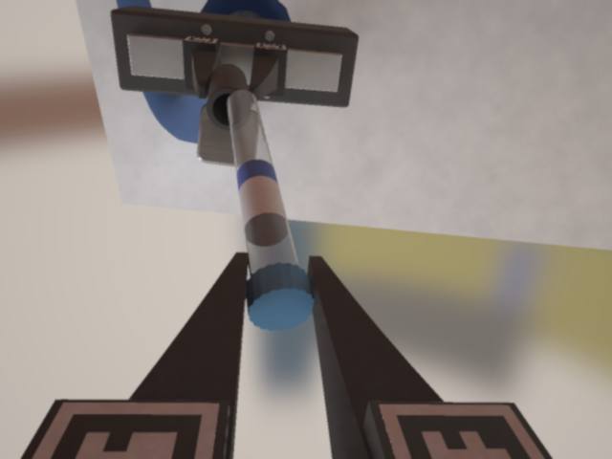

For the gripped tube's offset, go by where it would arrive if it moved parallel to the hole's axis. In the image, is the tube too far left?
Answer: No
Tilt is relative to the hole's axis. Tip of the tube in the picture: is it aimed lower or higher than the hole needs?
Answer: higher
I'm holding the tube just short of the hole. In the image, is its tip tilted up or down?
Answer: Up
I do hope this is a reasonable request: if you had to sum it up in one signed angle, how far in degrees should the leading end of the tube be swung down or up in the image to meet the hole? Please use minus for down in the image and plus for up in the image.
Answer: -10°
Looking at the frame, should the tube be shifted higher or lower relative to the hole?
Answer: Lower
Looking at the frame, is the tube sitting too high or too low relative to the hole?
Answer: Too high
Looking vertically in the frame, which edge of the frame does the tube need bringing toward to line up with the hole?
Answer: The bottom edge
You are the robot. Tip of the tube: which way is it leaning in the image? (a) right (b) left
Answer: b
